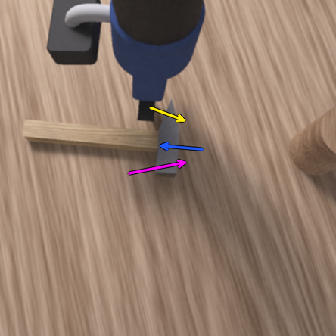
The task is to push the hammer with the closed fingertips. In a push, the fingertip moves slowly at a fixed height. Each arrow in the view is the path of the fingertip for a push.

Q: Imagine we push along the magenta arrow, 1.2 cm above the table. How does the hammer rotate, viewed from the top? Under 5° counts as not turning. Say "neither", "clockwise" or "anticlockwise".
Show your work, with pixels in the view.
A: The push goes from (129, 173) to (184, 162).
In the view, it goes mostly right.
The center of mass is at (159, 143).
The push's line passes below the center of mass.
Pushing right, below the center of mass, turns it counterclockwise.
Answer: anticlockwise
